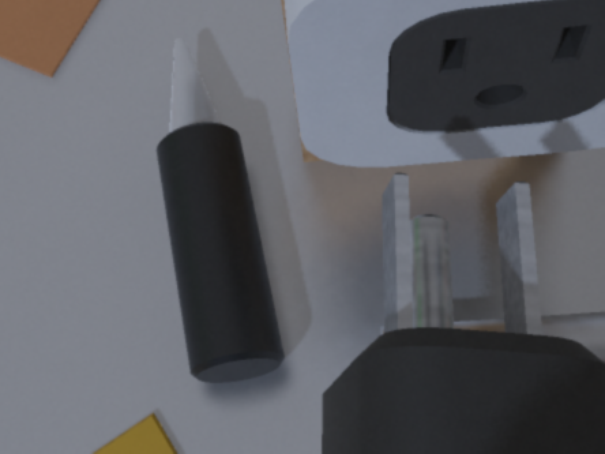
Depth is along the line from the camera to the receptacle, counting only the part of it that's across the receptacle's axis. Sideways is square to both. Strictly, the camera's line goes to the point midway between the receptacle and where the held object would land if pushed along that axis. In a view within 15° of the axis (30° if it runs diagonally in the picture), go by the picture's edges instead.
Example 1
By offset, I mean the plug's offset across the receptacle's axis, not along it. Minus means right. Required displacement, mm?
-9.6 mm
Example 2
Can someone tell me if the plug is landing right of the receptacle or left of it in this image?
It's landing left of it.
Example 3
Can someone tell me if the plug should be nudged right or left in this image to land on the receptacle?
It should be nudged right.
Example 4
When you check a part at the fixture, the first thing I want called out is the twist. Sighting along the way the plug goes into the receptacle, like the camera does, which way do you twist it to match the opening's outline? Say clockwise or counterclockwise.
counterclockwise
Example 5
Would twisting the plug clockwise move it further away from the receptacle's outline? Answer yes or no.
Yes
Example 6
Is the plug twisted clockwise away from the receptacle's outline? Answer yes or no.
Yes
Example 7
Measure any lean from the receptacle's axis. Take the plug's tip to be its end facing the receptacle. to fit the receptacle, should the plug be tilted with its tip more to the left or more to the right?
left
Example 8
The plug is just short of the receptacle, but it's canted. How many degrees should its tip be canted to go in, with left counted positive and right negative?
+5°
